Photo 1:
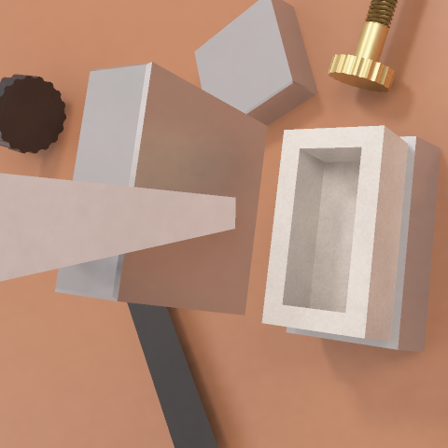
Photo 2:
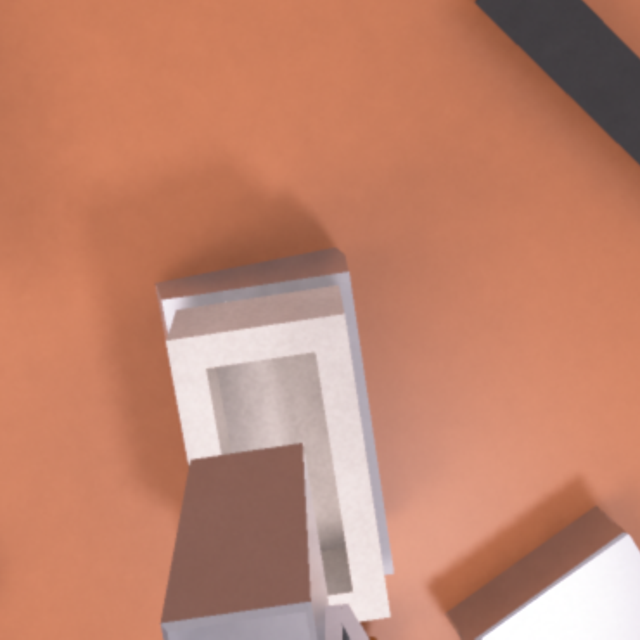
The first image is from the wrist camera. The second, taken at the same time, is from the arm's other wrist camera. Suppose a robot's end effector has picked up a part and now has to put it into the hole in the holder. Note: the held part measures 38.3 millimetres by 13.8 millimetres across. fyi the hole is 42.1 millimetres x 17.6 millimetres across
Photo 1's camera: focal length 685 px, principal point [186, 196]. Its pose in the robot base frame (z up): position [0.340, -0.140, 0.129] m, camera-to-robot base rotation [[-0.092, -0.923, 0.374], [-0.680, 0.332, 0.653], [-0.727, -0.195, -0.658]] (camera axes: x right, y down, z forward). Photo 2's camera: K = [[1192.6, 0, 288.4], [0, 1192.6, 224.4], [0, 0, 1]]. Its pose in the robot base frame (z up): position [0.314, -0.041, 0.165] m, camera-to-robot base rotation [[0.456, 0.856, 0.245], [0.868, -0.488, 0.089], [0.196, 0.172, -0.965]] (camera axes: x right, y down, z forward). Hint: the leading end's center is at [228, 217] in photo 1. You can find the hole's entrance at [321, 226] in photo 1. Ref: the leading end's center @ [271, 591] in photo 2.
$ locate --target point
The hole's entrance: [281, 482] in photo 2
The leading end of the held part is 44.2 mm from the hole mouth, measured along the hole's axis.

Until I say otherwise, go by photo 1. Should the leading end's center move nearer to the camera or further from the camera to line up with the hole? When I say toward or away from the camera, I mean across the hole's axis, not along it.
further
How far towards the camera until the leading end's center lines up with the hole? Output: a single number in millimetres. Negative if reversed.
-1.8
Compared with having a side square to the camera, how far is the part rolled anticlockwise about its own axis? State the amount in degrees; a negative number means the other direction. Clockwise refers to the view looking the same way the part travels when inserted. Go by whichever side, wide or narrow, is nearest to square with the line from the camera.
12
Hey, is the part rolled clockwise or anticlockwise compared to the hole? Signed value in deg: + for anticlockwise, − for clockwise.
0
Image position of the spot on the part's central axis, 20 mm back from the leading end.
[170, 199]
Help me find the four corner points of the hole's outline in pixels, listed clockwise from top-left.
[299, 148], [361, 147], [345, 313], [282, 304]
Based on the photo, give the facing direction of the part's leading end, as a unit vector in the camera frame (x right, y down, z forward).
[0.59, 0.19, 0.79]
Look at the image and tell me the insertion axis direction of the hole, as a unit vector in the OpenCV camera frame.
[0.59, 0.19, 0.79]
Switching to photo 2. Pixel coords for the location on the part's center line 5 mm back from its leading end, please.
[271, 612]
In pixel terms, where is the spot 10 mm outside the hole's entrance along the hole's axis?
[281, 509]
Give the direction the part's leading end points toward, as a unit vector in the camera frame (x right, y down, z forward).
[-0.01, -0.20, 0.98]
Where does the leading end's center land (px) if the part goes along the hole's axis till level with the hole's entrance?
[273, 453]
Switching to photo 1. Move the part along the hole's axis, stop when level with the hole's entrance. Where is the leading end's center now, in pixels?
[321, 247]
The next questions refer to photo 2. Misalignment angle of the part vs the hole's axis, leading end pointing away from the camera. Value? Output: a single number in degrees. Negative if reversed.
0
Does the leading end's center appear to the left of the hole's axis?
yes
